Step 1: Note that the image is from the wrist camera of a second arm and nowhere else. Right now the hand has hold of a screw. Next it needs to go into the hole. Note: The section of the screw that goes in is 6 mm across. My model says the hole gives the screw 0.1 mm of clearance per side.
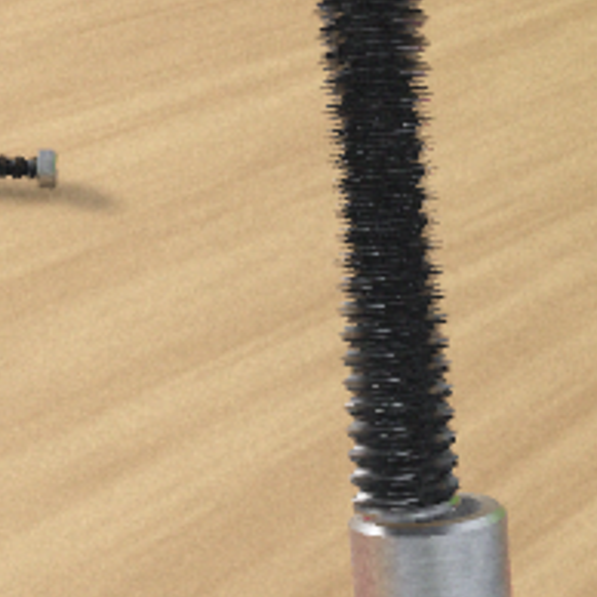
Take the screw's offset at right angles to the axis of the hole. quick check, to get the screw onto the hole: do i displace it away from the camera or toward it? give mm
away from the camera, 2.9 mm
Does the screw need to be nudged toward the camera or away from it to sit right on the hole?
Away from it
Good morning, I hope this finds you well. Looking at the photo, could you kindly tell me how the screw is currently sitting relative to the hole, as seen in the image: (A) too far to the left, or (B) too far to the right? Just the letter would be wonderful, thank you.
A
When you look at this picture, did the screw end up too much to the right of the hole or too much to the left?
left
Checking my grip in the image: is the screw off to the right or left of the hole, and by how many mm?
Left, 1.1 mm
